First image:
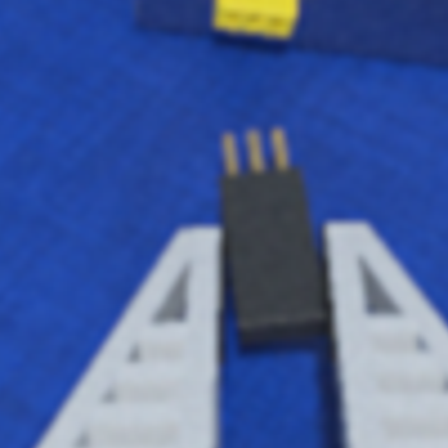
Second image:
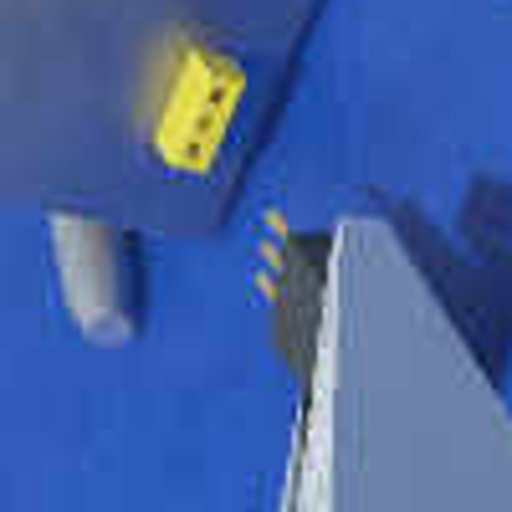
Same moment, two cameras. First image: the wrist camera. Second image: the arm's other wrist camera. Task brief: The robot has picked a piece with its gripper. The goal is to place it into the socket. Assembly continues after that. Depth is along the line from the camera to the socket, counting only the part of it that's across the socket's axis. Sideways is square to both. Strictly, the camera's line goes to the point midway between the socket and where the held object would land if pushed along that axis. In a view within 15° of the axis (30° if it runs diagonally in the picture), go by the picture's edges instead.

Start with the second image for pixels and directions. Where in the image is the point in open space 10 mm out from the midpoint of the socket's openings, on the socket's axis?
x=236, y=168
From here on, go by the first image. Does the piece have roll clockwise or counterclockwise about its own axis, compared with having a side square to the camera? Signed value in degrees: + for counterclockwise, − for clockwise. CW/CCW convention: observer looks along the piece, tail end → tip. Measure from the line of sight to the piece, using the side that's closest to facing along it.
-4
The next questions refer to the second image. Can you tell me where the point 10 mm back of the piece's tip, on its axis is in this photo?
x=301, y=290
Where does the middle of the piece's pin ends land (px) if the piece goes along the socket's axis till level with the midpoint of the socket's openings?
x=196, y=130
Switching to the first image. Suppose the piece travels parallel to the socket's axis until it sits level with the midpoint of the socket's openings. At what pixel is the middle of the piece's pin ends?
x=249, y=15
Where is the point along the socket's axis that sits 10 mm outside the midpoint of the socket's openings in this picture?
x=255, y=67
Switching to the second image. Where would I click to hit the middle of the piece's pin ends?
x=267, y=247
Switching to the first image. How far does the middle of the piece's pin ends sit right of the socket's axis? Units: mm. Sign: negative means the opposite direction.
-1
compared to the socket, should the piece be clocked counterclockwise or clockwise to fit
clockwise
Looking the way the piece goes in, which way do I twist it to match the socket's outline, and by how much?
Clockwise, 13°
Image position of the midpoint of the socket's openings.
x=254, y=21
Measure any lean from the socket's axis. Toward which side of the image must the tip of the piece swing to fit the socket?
Right
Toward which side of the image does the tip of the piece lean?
Left
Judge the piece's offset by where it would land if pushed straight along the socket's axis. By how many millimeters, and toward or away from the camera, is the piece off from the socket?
1 mm toward the camera.
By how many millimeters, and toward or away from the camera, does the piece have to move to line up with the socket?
1 mm away from the camera.
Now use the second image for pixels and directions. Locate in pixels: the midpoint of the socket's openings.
x=208, y=124
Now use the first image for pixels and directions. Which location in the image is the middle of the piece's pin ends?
x=252, y=135
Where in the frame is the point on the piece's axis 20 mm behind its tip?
x=270, y=243
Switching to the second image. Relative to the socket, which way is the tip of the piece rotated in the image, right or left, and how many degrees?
Left, 3 degrees
